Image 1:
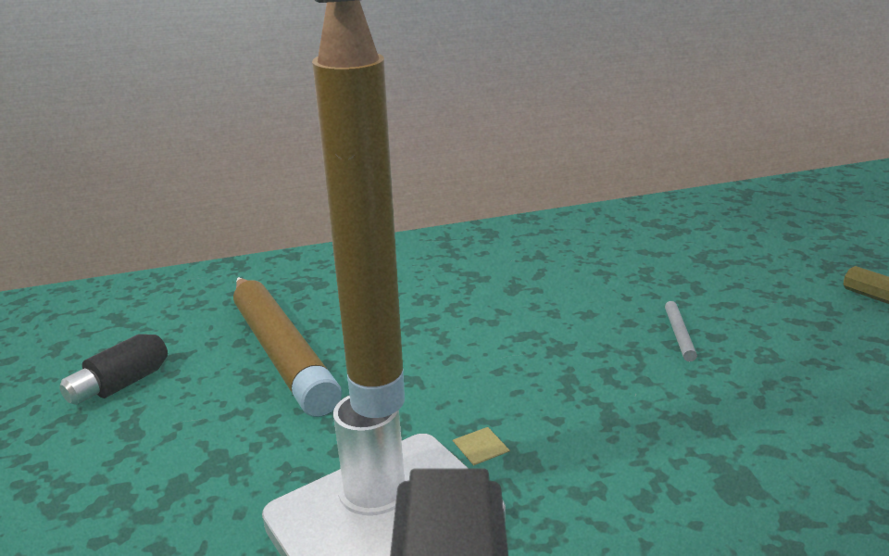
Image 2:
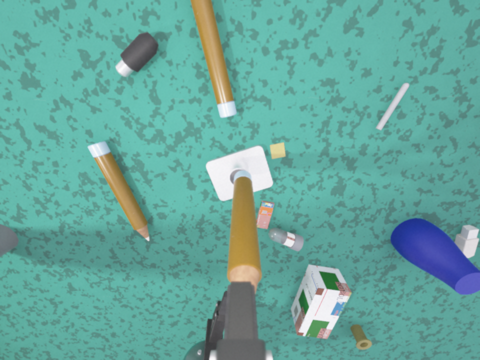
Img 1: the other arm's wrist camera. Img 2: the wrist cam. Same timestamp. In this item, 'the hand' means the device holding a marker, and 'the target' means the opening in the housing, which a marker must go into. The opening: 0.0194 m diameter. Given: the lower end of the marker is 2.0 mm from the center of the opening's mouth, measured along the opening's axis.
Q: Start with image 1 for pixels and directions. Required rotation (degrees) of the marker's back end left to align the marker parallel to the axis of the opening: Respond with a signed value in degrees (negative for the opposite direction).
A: 1

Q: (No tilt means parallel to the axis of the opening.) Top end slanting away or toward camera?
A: toward

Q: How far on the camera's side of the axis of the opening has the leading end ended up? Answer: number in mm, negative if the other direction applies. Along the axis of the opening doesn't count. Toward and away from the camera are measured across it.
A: -1.1

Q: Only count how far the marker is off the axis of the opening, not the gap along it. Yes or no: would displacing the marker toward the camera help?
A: Yes
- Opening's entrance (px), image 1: [366, 409]
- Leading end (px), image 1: [377, 401]
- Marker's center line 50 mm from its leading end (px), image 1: [367, 278]
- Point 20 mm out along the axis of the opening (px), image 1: [360, 360]
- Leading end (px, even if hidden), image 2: [243, 178]
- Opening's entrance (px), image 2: [238, 177]
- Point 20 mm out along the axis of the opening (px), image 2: [238, 185]
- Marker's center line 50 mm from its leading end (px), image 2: [243, 205]
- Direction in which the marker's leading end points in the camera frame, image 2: [0.00, -0.45, 0.89]
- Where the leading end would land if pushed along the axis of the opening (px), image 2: [242, 177]
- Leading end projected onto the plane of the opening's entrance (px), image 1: [378, 406]
